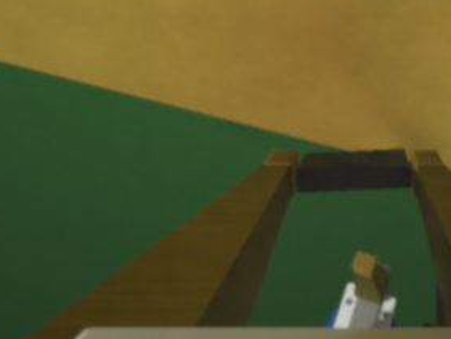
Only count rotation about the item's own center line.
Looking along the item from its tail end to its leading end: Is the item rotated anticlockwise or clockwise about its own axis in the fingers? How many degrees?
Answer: anticlockwise, 3 degrees
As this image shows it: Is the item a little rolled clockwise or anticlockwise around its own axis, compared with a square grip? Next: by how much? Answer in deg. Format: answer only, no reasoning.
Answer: anticlockwise, 3 degrees
